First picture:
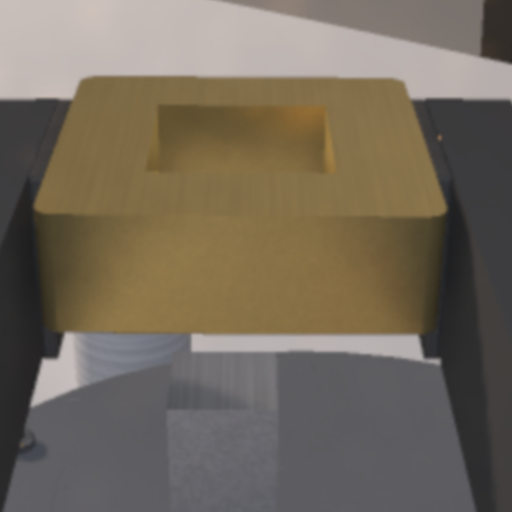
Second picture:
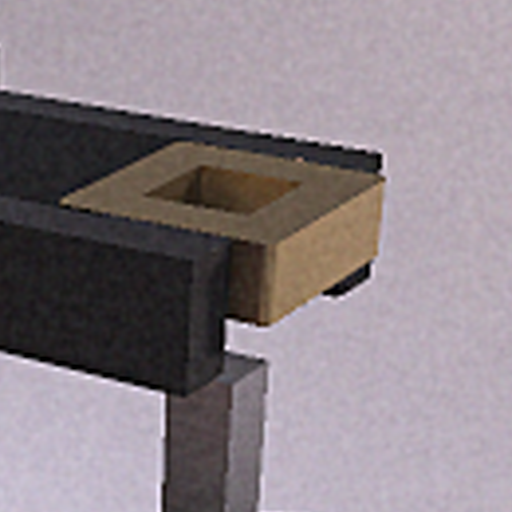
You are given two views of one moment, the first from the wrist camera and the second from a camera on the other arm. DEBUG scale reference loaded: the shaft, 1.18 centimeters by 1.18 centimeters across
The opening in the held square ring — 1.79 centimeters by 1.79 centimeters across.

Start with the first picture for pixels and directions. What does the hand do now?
It's lined up and straight, so slide it straight on.
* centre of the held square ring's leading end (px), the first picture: (240, 245)
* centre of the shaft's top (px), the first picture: (223, 379)
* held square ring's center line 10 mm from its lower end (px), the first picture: (241, 156)
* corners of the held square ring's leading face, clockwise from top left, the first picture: (85, 173), (397, 176), (439, 336), (39, 333)
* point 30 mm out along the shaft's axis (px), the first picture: (222, 124)
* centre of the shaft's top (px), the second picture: (218, 364)
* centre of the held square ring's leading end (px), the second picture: (219, 268)
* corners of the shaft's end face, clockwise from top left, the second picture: (167, 369), (204, 345), (269, 360), (232, 385)
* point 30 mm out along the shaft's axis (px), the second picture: (229, 176)
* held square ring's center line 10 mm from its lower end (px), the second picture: (222, 203)
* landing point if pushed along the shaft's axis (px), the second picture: (213, 369)
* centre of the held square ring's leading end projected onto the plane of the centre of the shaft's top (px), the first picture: (240, 379)

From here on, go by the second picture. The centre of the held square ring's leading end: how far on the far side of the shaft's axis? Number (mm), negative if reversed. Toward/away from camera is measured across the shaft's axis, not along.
-1.7
